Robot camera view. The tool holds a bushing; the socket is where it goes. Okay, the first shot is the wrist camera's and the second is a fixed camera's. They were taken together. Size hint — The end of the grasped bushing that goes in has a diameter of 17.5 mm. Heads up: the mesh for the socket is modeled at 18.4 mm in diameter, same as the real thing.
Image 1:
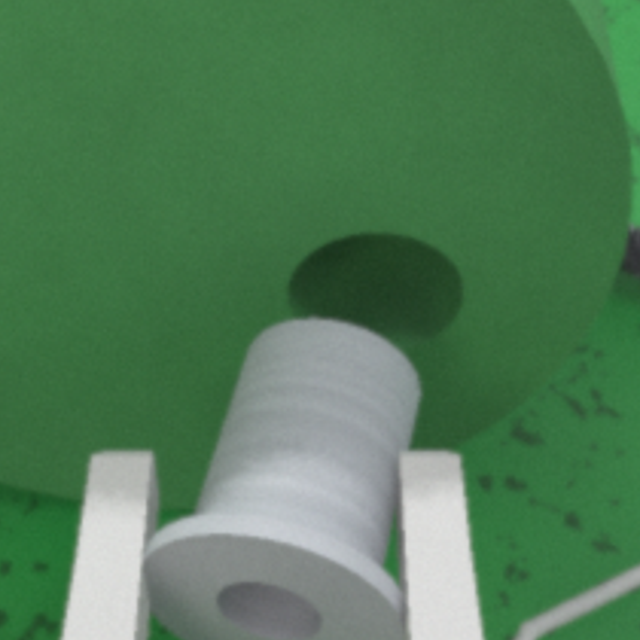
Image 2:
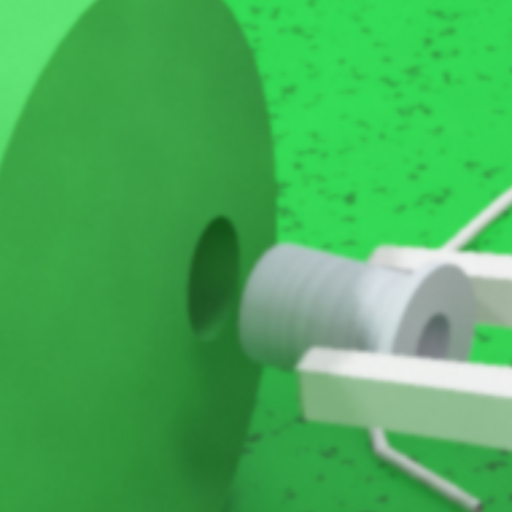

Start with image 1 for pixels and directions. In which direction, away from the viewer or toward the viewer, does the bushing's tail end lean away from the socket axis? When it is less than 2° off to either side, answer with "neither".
neither

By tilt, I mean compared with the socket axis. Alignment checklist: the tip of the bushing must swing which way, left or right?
left

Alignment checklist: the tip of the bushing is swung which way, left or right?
right
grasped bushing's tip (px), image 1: (332, 379)
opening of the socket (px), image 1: (375, 295)
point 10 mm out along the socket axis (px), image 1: (376, 369)
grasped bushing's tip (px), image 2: (274, 303)
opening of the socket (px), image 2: (214, 278)
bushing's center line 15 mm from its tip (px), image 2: (363, 327)
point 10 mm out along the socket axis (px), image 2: (277, 286)
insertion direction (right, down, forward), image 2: [-0.96, -0.09, 0.28]
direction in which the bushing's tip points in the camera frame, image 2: [-0.88, -0.17, 0.44]
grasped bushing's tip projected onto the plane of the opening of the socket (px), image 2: (201, 293)
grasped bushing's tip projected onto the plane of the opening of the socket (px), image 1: (333, 294)
